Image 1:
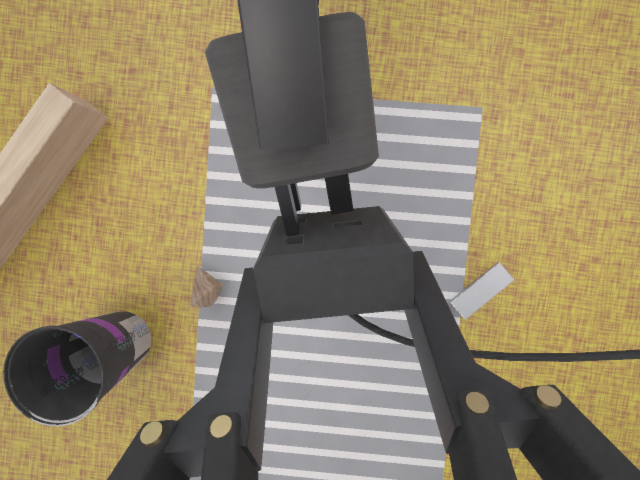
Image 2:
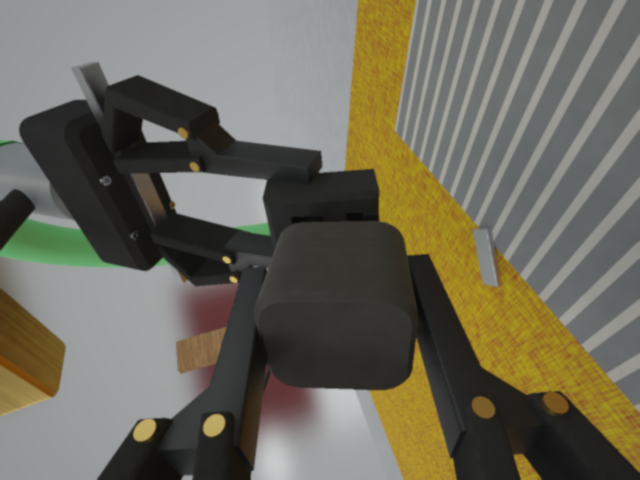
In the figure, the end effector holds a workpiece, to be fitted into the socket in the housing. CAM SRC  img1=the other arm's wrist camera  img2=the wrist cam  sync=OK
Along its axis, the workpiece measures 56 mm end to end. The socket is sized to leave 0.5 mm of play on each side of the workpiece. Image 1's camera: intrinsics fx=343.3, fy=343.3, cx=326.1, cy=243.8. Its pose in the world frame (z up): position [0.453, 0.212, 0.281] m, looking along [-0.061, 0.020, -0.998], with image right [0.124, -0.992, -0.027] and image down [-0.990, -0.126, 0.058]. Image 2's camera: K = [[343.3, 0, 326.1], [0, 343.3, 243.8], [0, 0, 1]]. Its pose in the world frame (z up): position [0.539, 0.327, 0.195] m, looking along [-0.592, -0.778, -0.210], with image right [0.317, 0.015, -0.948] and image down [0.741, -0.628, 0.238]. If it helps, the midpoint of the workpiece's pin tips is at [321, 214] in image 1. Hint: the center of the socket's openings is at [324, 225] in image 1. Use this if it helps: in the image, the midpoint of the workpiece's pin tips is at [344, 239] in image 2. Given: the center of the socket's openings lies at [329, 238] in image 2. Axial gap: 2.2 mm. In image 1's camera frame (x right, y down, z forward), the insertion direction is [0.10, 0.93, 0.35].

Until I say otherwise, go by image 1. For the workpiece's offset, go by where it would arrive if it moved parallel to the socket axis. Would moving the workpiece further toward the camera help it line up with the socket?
Yes

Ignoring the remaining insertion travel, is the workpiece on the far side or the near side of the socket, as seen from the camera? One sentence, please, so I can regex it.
It is on the far side.

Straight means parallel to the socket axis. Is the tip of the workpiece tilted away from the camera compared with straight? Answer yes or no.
yes

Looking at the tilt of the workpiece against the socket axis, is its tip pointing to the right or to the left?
Right

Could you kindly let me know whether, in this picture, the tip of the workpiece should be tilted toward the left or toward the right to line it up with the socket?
The tip should be tilted toward the left.
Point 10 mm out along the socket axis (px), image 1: [321, 197]
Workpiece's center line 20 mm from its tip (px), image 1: [310, 159]
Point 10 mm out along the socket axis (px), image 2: [330, 254]
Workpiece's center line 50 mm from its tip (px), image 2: [337, 334]
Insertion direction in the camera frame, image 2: [-0.01, -0.63, 0.78]
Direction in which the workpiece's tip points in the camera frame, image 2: [0.08, -0.57, 0.81]
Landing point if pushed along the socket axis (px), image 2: [343, 235]
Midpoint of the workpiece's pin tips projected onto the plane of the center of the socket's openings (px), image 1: [321, 220]
